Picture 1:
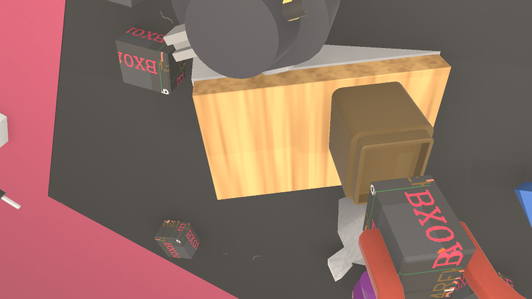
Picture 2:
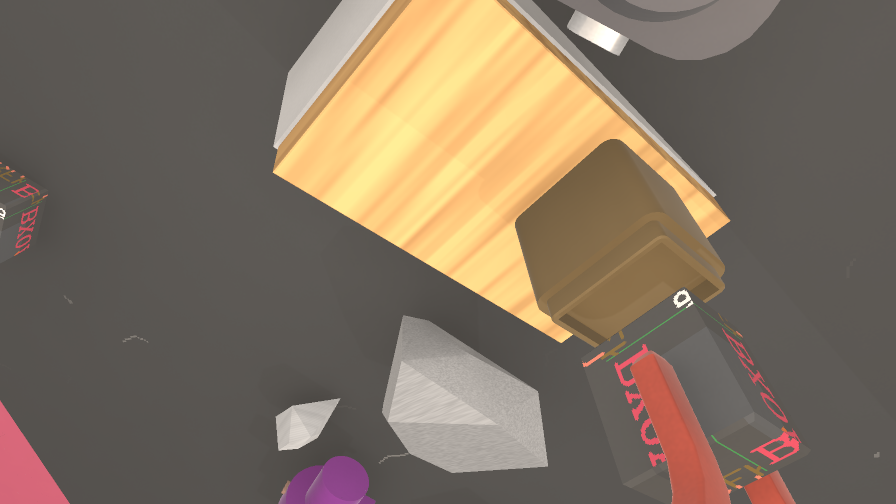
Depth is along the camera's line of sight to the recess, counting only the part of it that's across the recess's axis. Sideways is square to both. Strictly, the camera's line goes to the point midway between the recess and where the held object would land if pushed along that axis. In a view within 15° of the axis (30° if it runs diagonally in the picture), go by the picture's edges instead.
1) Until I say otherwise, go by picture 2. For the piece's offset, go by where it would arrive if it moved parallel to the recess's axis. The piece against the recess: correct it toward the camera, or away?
away

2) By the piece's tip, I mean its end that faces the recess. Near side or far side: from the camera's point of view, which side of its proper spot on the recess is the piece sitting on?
Near side

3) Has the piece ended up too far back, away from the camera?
No
